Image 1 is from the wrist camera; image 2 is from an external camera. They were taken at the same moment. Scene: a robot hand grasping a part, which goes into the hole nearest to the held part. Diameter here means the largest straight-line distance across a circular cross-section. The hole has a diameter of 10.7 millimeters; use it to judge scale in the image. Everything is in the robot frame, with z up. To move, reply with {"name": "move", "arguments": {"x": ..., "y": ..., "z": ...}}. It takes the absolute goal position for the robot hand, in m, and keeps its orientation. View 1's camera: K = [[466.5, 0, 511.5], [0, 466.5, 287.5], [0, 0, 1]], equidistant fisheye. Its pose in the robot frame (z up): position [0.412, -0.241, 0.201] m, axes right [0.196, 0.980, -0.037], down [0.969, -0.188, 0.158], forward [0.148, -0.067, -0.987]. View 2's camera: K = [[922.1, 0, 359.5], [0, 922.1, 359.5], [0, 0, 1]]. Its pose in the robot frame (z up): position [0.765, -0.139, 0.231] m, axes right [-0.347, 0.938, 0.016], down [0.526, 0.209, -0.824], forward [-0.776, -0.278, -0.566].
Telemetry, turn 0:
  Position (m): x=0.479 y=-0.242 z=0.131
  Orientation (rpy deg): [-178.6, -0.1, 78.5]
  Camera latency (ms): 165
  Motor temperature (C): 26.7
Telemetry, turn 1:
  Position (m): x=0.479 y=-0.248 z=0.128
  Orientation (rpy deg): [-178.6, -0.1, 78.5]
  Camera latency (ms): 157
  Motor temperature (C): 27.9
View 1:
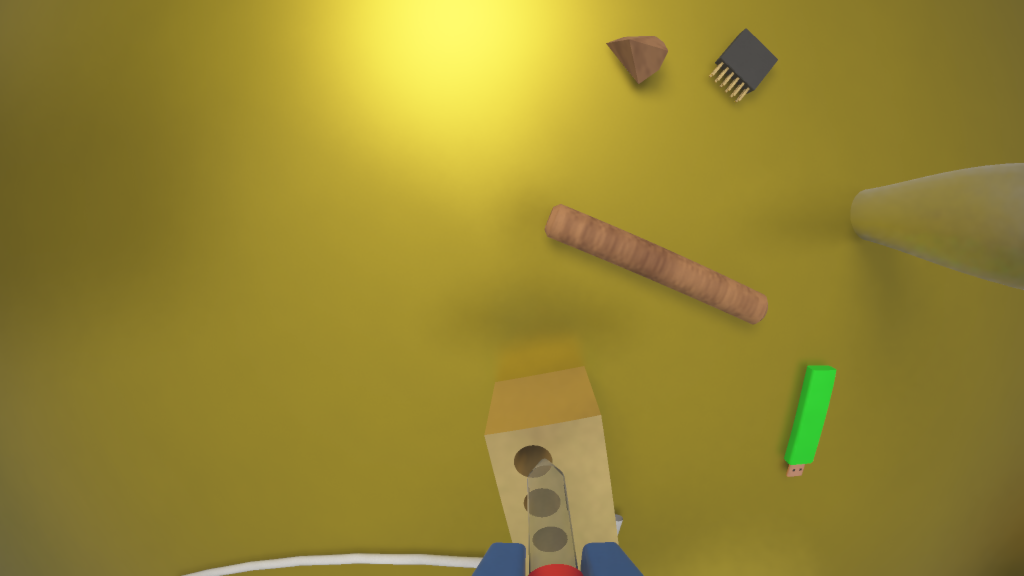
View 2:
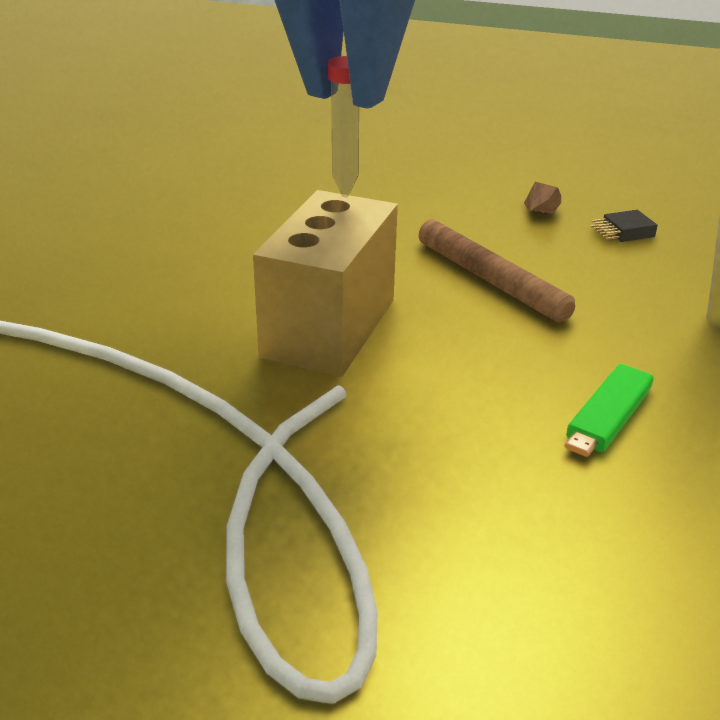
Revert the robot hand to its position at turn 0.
{"name": "move", "arguments": {"x": 0.479, "y": -0.242, "z": 0.131}}
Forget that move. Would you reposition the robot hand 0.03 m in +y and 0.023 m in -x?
{"name": "move", "arguments": {"x": 0.456, "y": -0.218, "z": 0.128}}
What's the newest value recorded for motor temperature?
27.9 C
